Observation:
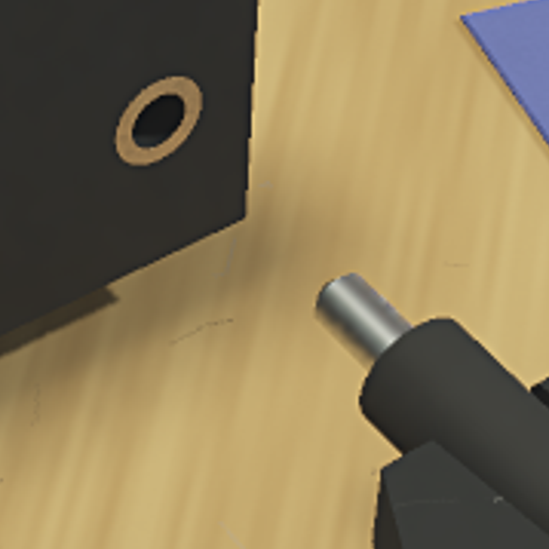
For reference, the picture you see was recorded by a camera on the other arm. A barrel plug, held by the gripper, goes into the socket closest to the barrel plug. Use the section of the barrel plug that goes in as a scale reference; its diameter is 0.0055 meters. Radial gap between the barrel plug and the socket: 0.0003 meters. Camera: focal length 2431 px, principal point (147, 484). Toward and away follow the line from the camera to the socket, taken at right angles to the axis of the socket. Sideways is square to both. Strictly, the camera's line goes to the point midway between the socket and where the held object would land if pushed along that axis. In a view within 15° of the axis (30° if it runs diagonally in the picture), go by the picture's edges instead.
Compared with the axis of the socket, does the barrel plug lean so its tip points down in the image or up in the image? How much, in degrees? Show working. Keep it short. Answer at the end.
Tip at (333, 293)
20 mm back along its center line: (479, 436)
If it were straight, that would be at (479, 436)
The difference has a component of 0.3 px down in the image
At about 12.12 px/mm, that's 0.3 / 12.12 = 0.0 mm
Its back end leans asin(0.0 / 20) = 0° that way
So: 0°
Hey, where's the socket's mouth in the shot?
(158, 121)
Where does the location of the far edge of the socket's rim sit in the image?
(172, 134)
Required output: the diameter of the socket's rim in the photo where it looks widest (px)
66 px
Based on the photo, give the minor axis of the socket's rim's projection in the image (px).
40 px
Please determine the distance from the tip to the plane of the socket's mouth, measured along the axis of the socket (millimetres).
26.9 mm
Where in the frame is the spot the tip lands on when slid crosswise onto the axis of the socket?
(333, 293)
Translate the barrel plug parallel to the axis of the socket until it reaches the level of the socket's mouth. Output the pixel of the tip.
(158, 120)
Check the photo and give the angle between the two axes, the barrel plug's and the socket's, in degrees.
0°
